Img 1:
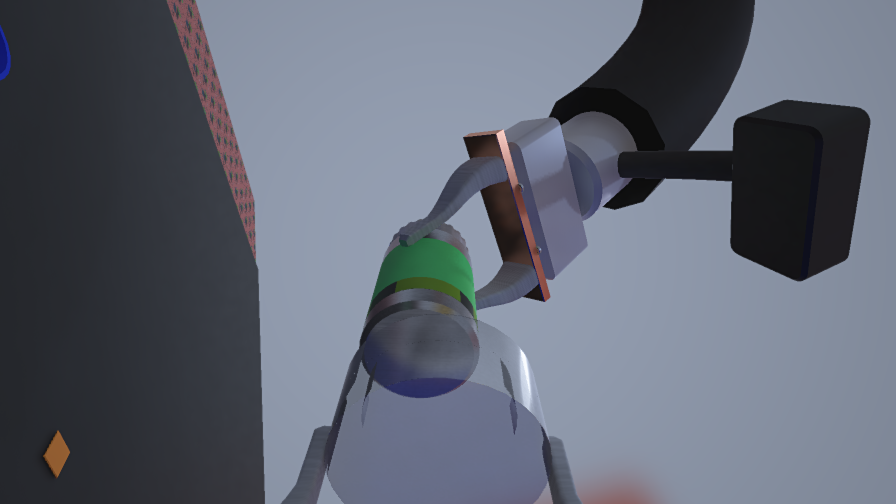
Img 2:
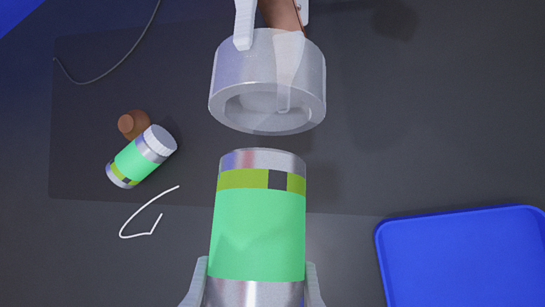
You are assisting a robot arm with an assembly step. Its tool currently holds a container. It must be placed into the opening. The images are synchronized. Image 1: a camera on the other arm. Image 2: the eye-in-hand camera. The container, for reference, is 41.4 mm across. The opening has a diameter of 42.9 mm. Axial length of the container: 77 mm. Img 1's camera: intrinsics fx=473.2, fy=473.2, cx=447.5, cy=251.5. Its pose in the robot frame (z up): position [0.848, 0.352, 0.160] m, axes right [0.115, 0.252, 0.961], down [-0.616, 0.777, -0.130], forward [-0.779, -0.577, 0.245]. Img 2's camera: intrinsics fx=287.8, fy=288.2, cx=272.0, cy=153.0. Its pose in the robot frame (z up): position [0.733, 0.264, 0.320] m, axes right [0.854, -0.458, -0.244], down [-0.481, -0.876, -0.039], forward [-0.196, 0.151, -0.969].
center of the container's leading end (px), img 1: (419, 355)
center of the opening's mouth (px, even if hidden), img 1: (440, 392)
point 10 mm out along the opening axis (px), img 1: (440, 370)
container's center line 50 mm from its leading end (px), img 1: (425, 283)
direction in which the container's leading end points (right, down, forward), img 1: [0.00, 0.43, -0.90]
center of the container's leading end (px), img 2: (263, 160)
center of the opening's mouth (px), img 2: (267, 114)
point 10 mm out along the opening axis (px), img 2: (265, 133)
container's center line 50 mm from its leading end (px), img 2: (256, 270)
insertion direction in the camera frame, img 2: [0.05, -0.95, 0.31]
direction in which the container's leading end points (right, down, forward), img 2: [0.05, -0.95, 0.31]
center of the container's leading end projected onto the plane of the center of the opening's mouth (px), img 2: (265, 121)
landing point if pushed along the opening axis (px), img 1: (415, 399)
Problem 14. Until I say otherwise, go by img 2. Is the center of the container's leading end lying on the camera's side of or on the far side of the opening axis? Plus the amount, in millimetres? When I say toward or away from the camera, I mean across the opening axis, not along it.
far side, 8.0 mm
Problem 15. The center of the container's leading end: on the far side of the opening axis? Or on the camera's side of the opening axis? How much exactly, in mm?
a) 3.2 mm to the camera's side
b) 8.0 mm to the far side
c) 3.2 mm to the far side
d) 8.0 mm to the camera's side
b
